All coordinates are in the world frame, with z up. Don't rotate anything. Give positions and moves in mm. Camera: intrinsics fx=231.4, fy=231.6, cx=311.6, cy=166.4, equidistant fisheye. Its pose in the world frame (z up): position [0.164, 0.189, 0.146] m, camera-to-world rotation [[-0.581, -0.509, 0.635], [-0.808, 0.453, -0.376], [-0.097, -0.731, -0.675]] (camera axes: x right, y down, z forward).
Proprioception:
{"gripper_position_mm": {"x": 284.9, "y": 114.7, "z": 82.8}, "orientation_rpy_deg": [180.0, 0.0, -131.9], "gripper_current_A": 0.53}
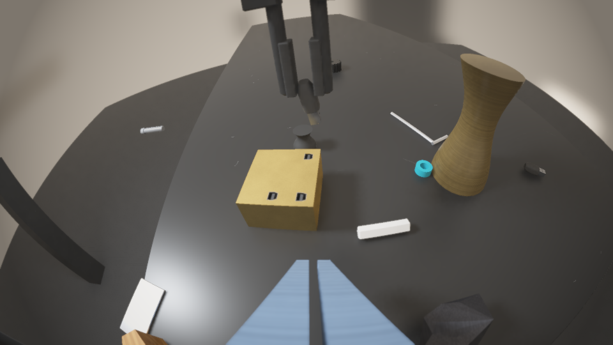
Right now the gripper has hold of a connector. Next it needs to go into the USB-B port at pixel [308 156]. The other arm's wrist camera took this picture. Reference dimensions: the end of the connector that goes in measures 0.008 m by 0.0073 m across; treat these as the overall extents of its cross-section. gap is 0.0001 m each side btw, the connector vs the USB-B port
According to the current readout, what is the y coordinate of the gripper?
114.7 mm
